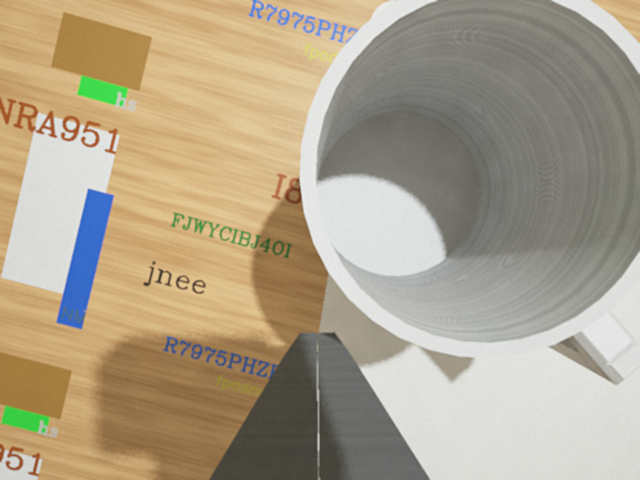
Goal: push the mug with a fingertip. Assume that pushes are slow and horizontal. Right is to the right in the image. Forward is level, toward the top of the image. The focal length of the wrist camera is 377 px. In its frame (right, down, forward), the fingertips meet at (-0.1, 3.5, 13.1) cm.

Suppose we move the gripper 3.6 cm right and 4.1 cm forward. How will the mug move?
It slides along with almost no turn.

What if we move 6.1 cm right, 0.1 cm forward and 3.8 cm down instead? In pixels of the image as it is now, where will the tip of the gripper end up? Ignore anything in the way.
(452, 311)

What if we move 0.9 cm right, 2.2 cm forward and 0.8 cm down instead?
(342, 274)

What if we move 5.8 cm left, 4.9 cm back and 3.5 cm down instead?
(187, 425)
